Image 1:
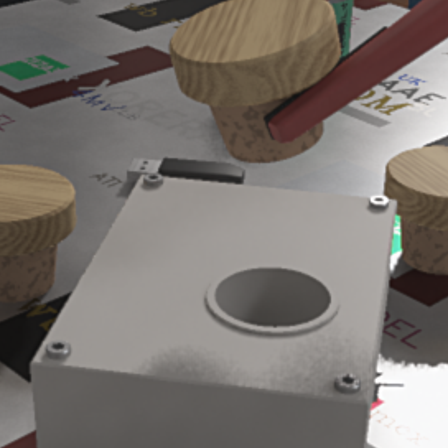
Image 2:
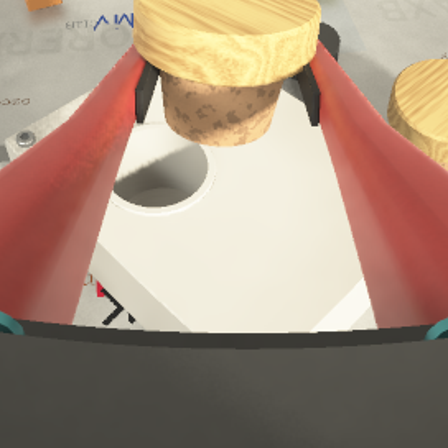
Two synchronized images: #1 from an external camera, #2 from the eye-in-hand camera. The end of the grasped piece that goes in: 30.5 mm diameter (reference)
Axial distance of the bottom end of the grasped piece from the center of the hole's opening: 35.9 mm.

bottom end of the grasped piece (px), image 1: [275, 137]
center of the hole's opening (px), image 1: [272, 296]
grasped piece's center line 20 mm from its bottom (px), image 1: [259, 69]
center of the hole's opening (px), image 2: [155, 166]
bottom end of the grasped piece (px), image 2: [217, 116]
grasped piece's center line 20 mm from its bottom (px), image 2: [224, 44]
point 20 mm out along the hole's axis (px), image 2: [151, 121]
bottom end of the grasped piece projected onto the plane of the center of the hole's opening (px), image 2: [218, 201]
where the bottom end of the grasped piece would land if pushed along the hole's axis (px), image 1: [270, 255]
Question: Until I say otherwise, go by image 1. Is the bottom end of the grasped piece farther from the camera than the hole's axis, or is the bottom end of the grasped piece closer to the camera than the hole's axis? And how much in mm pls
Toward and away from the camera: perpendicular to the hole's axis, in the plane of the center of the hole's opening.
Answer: 22.6 mm farther
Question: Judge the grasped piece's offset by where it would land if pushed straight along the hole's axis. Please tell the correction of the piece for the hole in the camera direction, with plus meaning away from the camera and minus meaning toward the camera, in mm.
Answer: -22.6 mm
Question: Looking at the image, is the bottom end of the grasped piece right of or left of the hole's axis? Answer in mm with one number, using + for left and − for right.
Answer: 1.2
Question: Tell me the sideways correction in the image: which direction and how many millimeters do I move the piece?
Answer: Right, 1.2 mm
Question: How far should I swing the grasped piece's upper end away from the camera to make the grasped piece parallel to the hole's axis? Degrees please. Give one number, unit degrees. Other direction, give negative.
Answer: 5
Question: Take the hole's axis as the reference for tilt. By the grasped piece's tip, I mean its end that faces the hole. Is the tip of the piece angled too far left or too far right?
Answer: Too far right
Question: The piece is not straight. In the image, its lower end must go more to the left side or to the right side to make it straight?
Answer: left
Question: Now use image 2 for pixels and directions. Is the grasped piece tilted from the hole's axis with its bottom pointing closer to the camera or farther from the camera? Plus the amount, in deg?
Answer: 13° closer
